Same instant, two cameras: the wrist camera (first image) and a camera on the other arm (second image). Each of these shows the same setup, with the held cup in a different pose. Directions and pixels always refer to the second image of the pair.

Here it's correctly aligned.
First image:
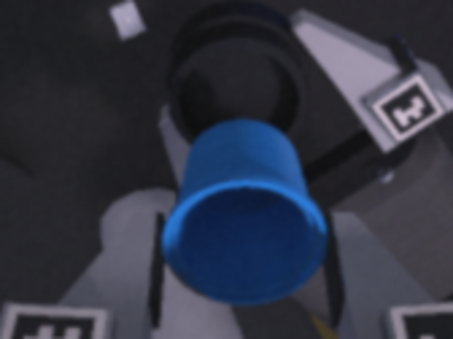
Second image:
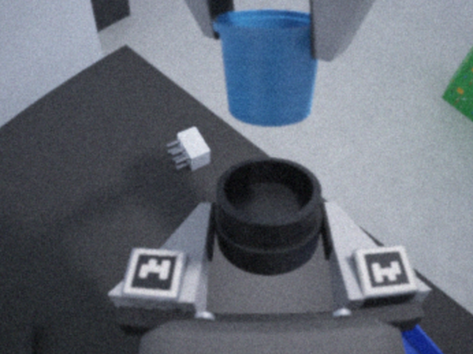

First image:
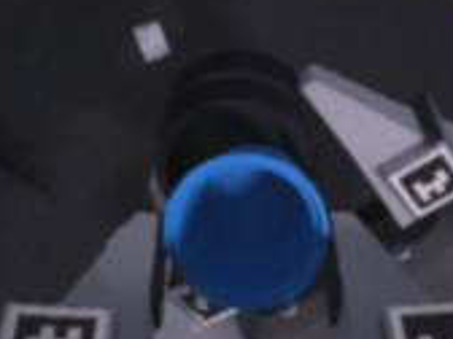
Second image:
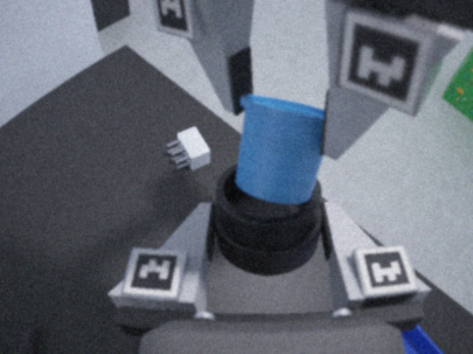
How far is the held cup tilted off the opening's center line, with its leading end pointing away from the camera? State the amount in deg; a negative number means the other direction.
-18
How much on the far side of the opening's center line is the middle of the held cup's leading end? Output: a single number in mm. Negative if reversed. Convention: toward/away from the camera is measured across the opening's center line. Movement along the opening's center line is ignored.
-5.5
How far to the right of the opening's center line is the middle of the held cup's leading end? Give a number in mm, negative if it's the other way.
1.5
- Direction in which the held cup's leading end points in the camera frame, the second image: [-0.19, 0.95, 0.26]

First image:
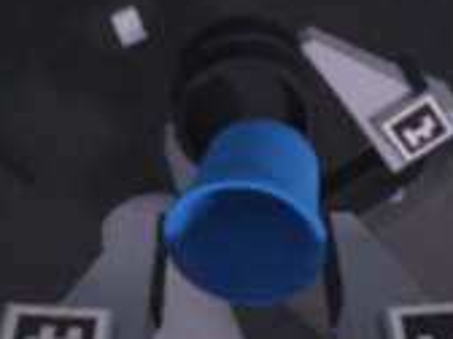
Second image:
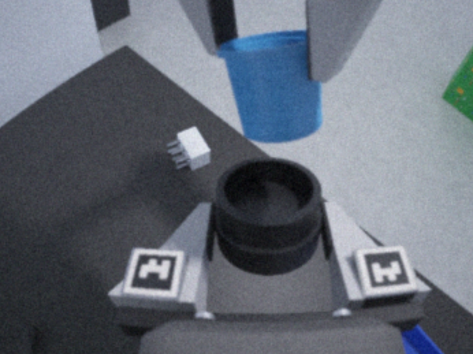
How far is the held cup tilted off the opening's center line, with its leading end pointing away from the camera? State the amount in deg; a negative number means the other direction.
-5
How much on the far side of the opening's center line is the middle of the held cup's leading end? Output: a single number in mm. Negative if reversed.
0.8
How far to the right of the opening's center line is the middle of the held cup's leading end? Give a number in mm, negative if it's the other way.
3.7
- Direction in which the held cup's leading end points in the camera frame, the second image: [0.15, 0.87, 0.46]
